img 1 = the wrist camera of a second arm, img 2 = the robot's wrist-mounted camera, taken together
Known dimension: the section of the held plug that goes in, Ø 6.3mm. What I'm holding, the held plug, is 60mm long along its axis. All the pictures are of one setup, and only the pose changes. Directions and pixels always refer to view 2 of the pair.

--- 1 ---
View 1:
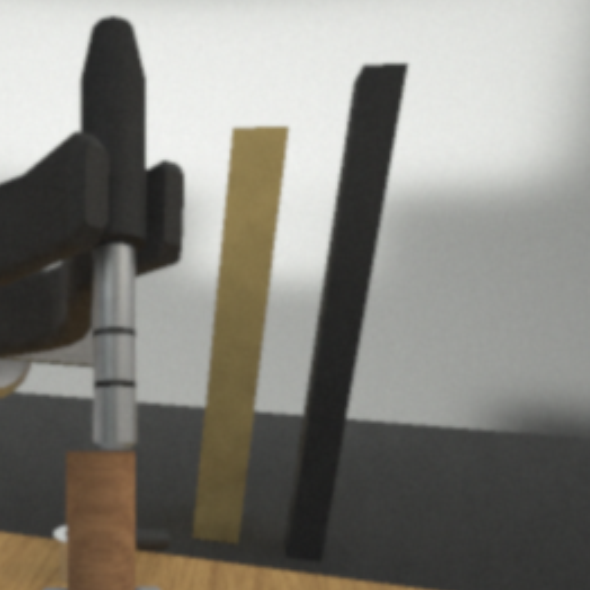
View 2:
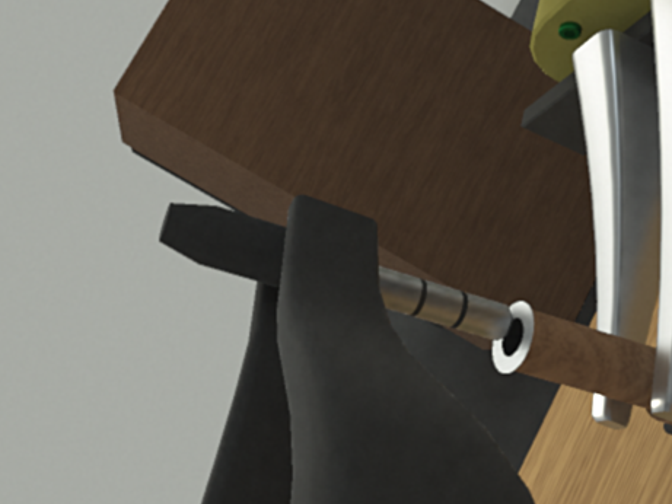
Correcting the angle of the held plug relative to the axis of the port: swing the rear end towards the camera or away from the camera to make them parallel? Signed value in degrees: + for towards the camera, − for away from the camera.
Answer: 0.0

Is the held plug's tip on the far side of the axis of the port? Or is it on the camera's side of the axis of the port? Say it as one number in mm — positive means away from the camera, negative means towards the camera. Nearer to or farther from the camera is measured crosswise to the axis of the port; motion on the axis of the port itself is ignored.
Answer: +2.9
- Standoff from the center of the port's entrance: 0.4 mm

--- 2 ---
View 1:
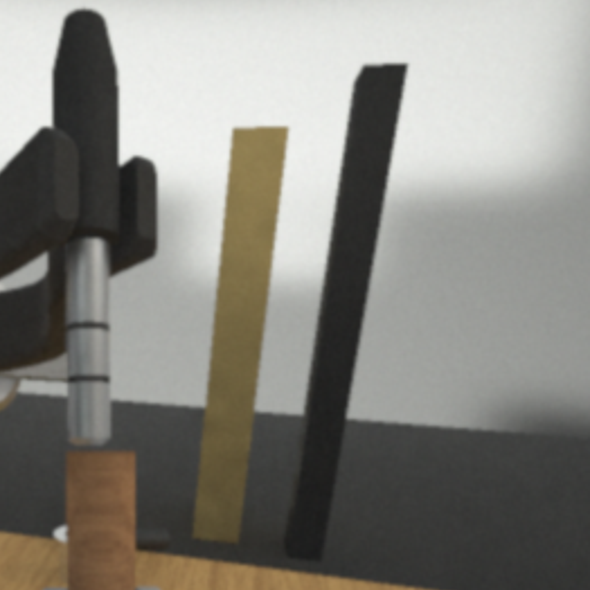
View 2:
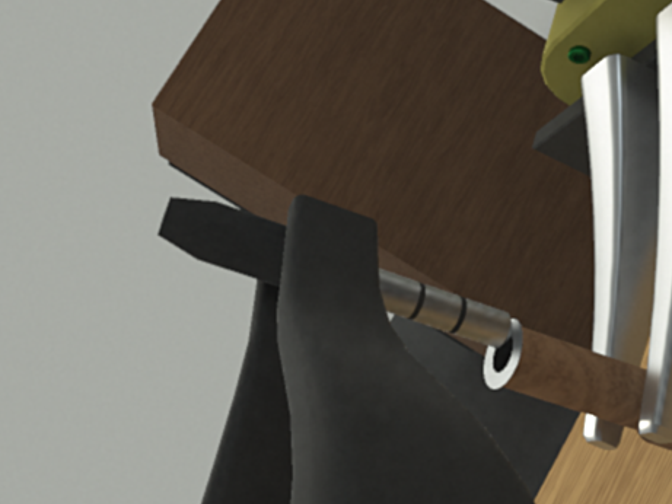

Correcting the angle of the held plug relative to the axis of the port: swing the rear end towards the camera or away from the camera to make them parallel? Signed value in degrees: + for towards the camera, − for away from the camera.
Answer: -0.3

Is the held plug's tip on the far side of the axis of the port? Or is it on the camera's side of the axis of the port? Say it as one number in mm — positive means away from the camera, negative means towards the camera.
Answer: -0.4
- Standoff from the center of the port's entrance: 1.0 mm

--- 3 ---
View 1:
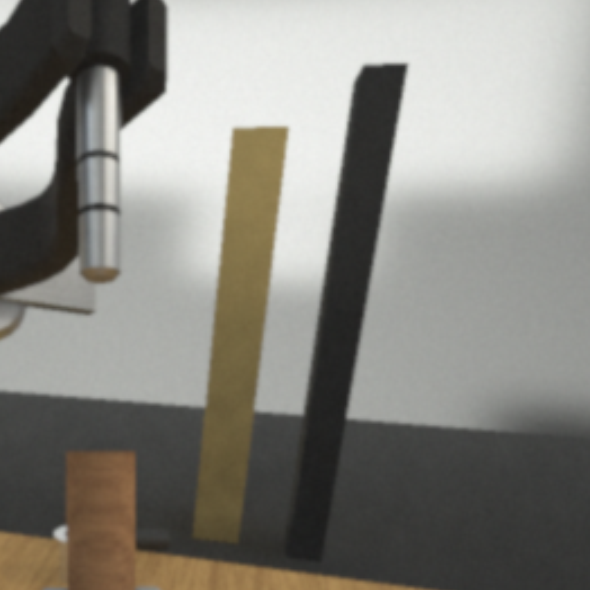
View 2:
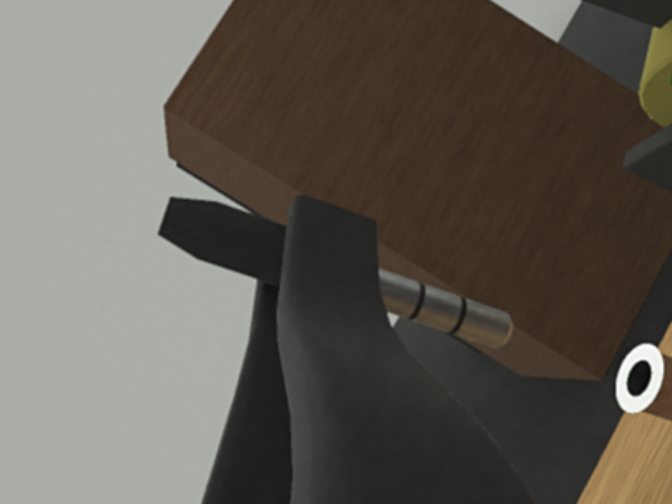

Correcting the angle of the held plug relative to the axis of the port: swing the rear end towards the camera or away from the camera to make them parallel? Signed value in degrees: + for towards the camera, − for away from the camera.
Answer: -0.1

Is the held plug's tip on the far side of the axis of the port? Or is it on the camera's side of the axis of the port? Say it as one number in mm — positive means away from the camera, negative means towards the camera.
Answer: +0.2
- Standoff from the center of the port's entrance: 26.1 mm

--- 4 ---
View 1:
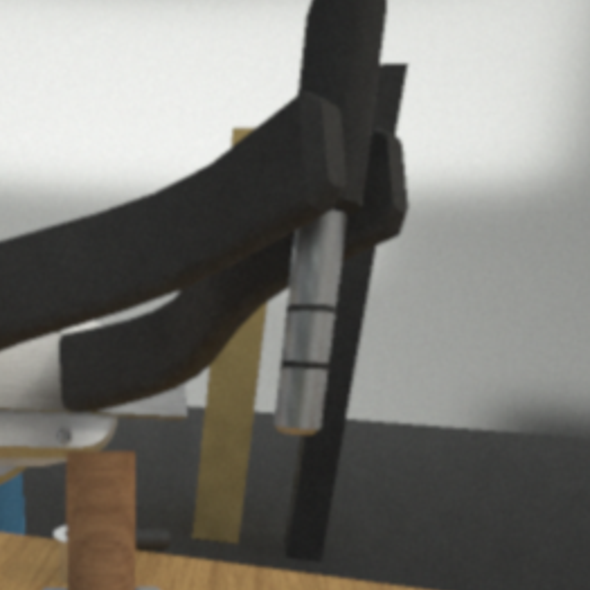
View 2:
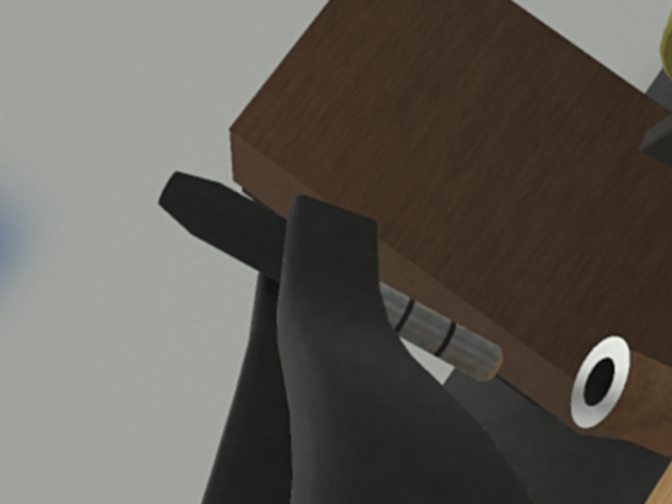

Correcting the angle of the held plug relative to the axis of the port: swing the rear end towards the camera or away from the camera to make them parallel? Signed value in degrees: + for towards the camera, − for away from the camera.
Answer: +6.0

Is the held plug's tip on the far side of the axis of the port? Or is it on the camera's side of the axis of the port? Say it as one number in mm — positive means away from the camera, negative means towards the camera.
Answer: +28.5
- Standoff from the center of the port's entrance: 2.5 mm
